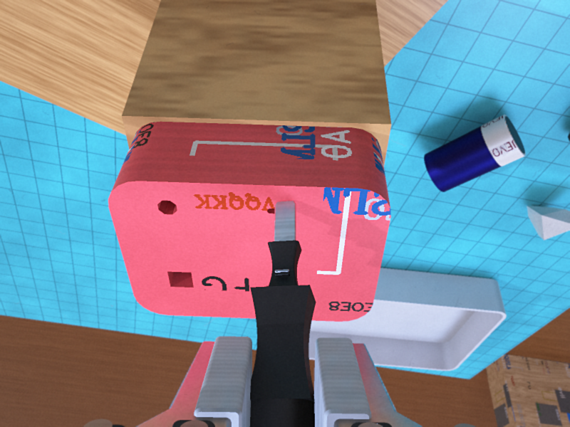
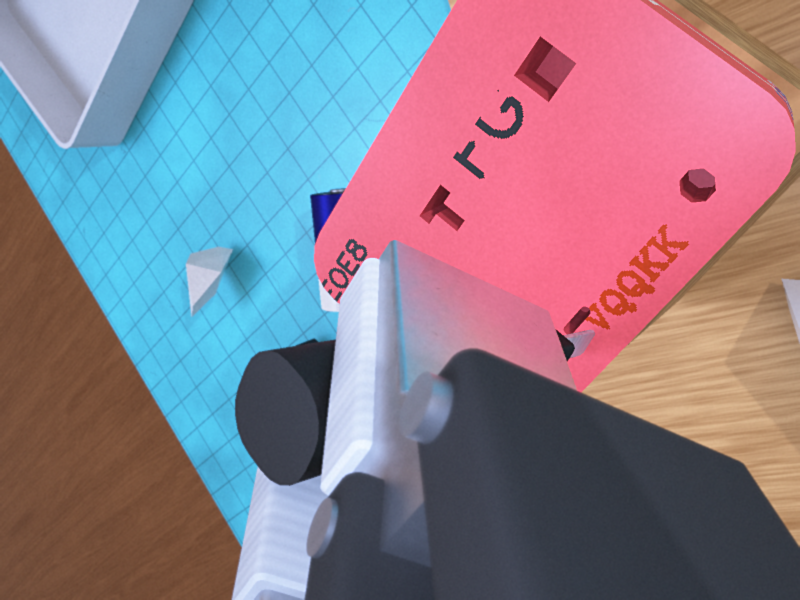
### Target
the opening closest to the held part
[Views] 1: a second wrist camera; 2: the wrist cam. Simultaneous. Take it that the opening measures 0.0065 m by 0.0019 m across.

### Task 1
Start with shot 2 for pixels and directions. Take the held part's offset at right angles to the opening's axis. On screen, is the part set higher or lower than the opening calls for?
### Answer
lower
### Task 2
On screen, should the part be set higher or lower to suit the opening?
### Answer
higher
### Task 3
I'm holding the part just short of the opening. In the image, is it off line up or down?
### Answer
down
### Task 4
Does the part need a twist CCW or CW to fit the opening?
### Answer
It needs a 9° twist CW.
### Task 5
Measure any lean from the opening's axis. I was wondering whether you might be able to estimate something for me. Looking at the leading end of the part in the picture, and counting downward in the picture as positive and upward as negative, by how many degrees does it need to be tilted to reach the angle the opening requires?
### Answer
-10°
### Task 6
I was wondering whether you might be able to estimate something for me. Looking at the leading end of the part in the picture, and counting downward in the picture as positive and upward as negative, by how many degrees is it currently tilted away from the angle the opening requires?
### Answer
+10°
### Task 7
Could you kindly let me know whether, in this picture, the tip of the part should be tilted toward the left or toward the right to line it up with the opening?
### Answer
The tip should be tilted toward the left.
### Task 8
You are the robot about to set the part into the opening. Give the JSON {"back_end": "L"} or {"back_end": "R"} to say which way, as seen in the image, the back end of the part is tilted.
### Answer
{"back_end": "L"}
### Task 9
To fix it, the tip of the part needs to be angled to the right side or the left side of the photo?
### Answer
It needs to be angled to the left side.
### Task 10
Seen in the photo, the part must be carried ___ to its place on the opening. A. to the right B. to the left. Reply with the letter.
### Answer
B
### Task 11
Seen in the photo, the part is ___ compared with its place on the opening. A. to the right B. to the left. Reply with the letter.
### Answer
A
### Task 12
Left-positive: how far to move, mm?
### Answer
2.2 mm
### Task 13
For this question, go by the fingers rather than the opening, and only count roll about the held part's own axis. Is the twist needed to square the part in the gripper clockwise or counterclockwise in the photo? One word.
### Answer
clockwise
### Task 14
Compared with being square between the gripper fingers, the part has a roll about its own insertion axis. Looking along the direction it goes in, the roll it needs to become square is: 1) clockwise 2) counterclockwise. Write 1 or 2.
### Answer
1
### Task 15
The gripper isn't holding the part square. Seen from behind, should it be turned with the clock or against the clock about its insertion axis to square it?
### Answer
It should be turned with the clock.
